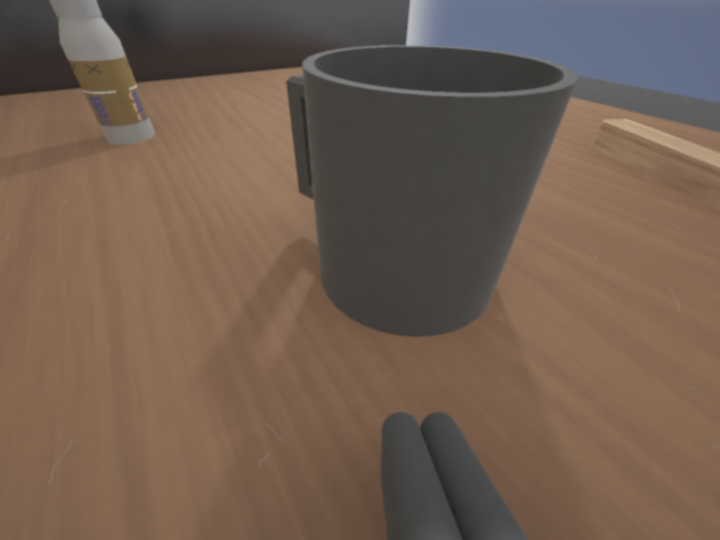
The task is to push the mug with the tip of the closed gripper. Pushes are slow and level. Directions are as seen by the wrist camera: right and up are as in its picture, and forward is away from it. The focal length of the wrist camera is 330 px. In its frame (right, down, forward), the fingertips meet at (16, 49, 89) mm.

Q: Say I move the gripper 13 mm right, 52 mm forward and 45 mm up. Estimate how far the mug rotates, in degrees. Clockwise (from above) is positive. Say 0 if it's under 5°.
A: -8
